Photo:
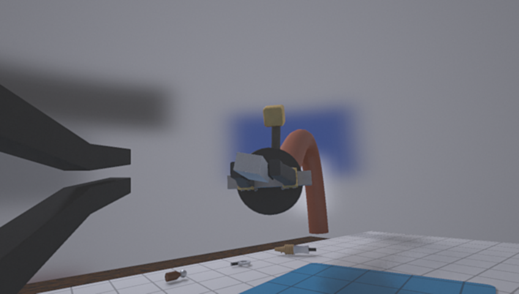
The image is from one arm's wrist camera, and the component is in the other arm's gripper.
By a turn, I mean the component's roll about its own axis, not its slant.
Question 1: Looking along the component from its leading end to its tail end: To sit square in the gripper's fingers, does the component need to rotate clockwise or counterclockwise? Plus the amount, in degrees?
counterclockwise, 13°

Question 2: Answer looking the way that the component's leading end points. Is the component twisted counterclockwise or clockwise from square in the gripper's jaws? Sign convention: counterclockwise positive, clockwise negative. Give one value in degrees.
+13

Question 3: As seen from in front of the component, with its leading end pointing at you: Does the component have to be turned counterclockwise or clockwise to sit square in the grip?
counterclockwise

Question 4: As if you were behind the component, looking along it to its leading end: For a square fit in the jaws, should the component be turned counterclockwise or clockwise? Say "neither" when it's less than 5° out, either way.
clockwise
